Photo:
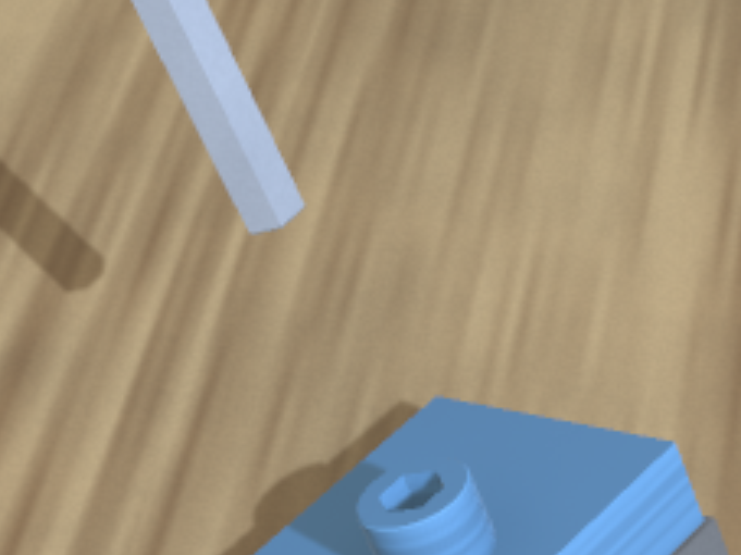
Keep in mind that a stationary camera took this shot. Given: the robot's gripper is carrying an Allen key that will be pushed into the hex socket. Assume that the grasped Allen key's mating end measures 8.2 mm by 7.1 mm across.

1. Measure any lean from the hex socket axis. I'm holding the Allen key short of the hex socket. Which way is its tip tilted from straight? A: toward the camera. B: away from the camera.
B

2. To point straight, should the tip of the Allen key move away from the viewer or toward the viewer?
toward
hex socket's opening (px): (411, 491)
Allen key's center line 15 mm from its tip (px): (222, 109)
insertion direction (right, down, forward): [0.43, 0.80, 0.41]
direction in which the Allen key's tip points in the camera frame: [0.45, 0.75, 0.49]

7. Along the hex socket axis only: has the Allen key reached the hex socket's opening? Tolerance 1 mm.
no
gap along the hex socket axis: 40.3 mm
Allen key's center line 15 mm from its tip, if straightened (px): (224, 103)
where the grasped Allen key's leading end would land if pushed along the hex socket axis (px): (398, 489)
